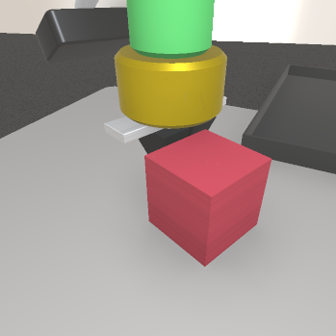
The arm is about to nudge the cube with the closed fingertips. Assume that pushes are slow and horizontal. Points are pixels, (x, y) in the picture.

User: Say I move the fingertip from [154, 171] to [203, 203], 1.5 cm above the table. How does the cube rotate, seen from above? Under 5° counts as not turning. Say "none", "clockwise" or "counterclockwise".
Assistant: none
